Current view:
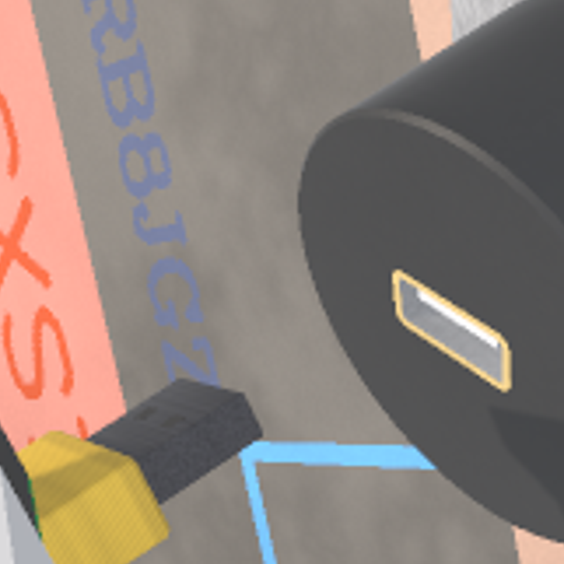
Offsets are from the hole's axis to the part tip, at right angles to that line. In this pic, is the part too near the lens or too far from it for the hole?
Too far
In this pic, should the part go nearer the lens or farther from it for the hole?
Nearer
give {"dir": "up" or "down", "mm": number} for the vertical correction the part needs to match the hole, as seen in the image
{"dir": "down", "mm": 5.6}
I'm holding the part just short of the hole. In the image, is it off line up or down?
up
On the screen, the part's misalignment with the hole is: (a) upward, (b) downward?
(a) upward
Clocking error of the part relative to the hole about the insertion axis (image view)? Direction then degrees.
CCW 27 deg
